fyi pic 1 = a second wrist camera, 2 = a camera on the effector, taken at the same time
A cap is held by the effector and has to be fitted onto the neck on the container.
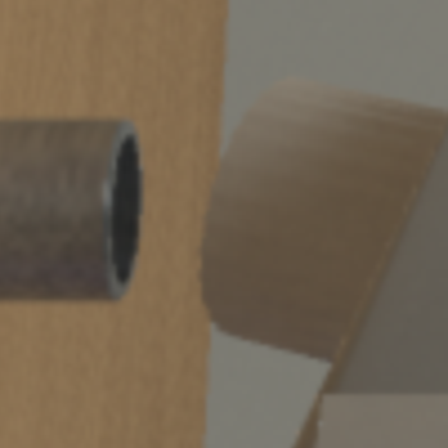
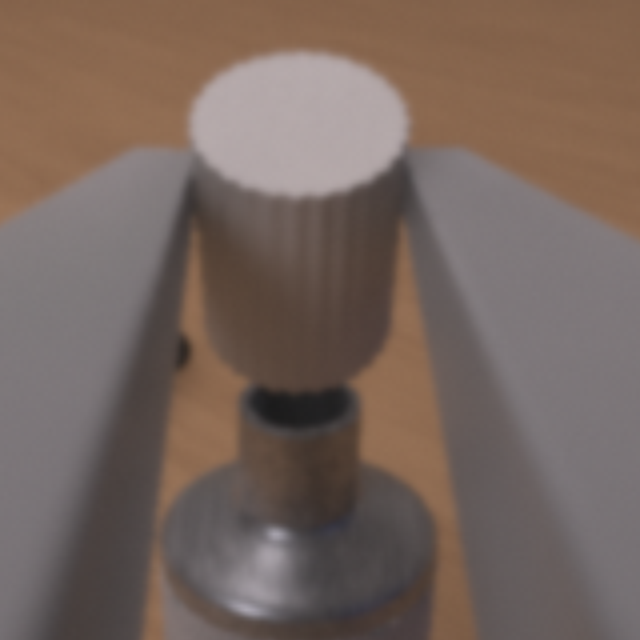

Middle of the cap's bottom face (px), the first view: x=265, y=204
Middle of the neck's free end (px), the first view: x=126, y=208
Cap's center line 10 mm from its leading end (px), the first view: x=378, y=231
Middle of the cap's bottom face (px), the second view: x=297, y=318
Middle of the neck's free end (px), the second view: x=299, y=400
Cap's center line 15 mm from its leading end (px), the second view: x=298, y=226
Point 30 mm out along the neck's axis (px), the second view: x=301, y=162
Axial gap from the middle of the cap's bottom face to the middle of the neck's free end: 11 mm
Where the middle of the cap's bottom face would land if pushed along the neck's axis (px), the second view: x=297, y=400
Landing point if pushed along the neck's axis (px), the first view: x=126, y=205
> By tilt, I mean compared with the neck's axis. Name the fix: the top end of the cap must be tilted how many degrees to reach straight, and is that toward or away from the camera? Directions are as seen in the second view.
22 degrees away from the camera
